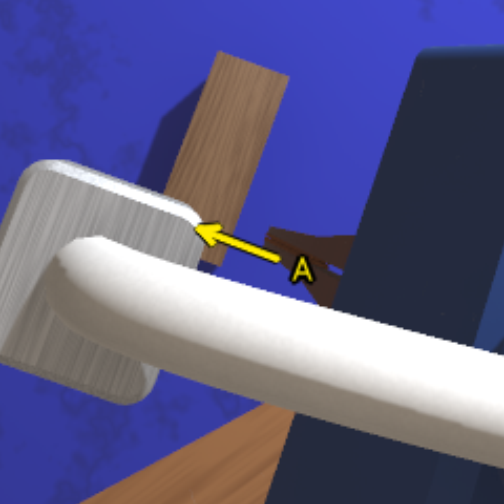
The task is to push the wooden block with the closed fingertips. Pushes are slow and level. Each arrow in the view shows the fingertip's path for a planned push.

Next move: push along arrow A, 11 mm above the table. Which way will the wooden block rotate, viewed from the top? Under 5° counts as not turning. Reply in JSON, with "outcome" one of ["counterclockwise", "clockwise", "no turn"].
{"outcome": "clockwise"}

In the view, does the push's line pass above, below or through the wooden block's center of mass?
Below it

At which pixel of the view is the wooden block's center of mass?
[221, 158]

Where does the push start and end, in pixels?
From [276, 258] to [199, 229]
